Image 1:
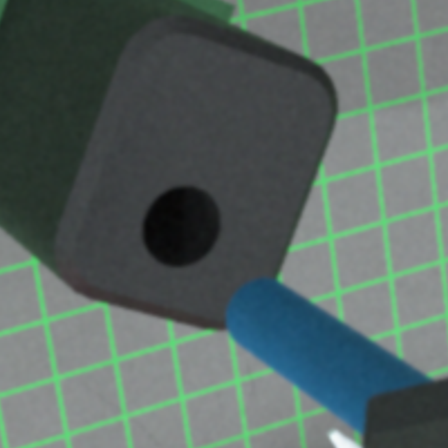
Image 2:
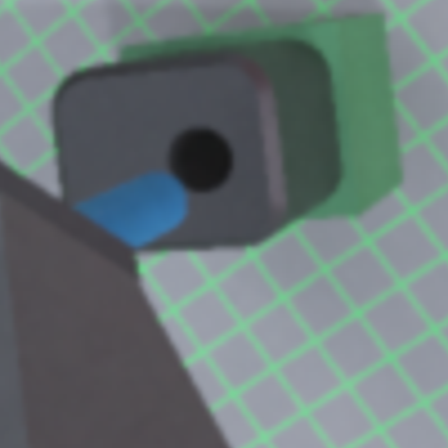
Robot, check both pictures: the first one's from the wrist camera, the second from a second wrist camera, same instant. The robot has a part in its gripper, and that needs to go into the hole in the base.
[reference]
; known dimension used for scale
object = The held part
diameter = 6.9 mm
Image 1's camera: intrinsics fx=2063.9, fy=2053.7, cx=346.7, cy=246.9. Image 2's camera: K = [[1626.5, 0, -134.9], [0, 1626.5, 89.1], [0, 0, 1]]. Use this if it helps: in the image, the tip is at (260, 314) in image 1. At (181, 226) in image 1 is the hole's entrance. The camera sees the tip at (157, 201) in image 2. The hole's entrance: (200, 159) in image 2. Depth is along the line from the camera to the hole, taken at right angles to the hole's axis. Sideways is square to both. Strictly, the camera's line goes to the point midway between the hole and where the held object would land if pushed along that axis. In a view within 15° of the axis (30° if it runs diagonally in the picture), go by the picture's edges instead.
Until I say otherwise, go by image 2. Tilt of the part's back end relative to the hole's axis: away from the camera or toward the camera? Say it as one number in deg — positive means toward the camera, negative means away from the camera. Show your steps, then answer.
If it were straight, the part would be seen about 19° from end-on
It's seen about 21° from end-on
Its back end leans 21 - 19 = 2° away from the camera, so its tip points toward the camera
Answer: -2

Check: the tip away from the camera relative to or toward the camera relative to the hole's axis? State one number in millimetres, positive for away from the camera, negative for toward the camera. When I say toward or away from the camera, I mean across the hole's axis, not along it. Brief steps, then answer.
Image 2: tip at (157, 201), hole at (200, 159)
Image 1: tip at (260, 314), hole at (181, 226)
Let g be the gap along the axis, d the offset away from image 2's camera, and s the offset downward in image 2
s ≈ 2.6 mm
In image 2 it looks 6.3 mm out along the axis: 0.3 g + 0.95 d - 0.02 s = 6.3
In image 1 it looks 10.4 mm out along the axis: 0.46 g - 0.51 d - 0.72 s = 10.4
Solving: g = 25.3 mm, d = -1.3 mm
Answer: -1.3

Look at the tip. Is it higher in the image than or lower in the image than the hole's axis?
Lower

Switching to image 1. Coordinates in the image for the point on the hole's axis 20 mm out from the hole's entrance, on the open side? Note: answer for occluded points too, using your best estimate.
(263, 283)

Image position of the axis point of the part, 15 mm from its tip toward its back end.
(332, 363)

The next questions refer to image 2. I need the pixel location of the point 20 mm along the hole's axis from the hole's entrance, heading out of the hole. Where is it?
(153, 179)

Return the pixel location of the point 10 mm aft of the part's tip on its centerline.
(128, 216)

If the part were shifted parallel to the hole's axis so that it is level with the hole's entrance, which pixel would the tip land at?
(216, 174)

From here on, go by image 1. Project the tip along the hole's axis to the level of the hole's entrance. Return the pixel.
(157, 239)
